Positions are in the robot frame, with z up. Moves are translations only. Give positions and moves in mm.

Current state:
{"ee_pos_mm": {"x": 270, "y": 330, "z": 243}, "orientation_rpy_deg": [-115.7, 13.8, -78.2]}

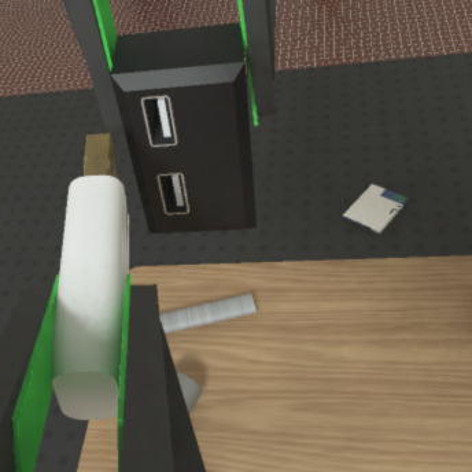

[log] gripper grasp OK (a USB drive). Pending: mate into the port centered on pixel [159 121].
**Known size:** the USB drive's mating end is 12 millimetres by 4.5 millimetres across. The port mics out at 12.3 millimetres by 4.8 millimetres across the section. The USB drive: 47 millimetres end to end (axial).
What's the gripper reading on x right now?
270
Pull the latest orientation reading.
[-115.7, 13.8, -78.2]
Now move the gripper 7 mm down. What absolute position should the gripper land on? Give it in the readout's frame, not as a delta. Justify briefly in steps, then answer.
Now at {"x": 270, "y": 330, "z": 243}
Move by {"x": 0, "y": 0, "z": -7}
x: 270 + 0 = 270
y: 330 + 0 = 330
z: 243 - 7 = 236
Final answer: {"x": 270, "y": 330, "z": 236}
